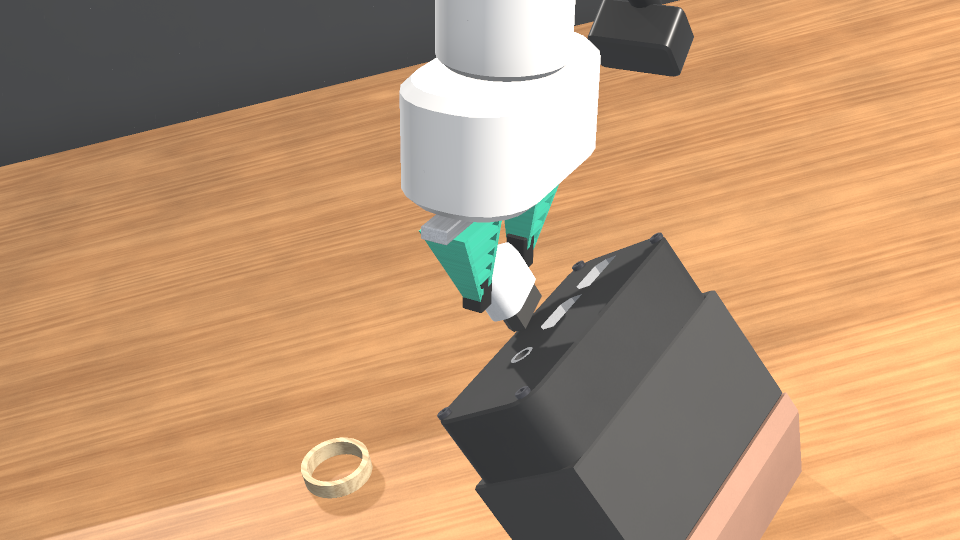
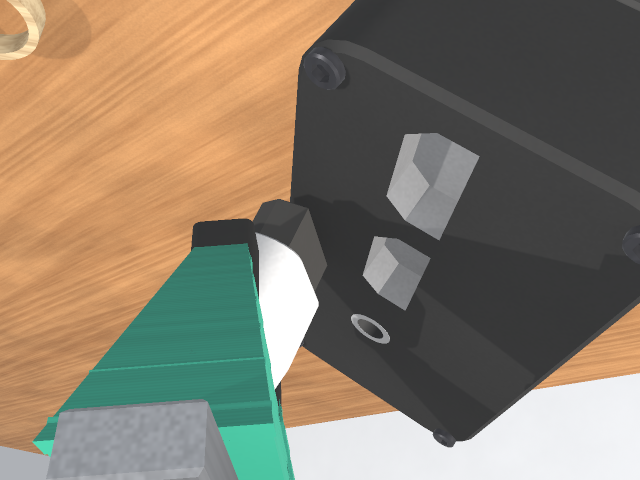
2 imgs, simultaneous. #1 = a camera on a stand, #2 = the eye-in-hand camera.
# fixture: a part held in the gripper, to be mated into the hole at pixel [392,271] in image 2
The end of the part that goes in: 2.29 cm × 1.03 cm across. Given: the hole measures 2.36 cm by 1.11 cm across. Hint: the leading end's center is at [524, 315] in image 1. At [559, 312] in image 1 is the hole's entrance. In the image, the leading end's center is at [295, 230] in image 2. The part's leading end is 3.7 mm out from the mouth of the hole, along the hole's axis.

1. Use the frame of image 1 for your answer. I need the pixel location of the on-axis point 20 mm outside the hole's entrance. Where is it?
[533, 274]
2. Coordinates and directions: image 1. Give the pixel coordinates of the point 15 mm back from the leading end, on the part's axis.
[507, 288]
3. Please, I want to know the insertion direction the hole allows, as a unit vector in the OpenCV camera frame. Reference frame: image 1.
[0.56, 0.80, 0.21]
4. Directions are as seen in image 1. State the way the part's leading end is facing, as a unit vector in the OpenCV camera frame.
[0.51, 0.77, 0.39]
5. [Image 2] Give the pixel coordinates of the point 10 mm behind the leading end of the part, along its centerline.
[273, 273]
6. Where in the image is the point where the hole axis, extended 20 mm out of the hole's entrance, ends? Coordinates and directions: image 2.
[336, 352]
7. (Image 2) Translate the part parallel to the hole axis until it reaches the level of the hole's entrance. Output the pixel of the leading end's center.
[306, 217]
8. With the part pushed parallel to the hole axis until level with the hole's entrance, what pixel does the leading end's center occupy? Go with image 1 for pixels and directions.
[529, 321]
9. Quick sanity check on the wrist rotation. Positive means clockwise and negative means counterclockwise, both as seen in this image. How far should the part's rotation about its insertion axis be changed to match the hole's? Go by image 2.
12°
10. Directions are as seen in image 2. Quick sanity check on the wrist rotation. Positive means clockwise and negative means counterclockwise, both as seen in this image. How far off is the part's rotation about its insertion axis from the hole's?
-12°
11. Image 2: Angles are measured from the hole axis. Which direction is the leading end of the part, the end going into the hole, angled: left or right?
left
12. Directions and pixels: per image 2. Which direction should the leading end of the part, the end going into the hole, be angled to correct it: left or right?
right
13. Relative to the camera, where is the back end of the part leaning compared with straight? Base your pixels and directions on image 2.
Away from the camera
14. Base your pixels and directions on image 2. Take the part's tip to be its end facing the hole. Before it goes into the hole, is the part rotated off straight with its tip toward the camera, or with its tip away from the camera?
It's rotated with its tip toward the camera.
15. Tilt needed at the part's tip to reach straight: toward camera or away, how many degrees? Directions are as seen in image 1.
Toward, 11°
